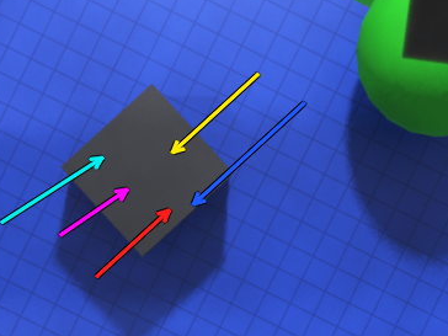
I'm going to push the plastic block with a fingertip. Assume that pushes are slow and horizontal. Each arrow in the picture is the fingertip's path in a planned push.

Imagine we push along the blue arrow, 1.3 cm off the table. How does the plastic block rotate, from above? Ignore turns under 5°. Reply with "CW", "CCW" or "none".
CW
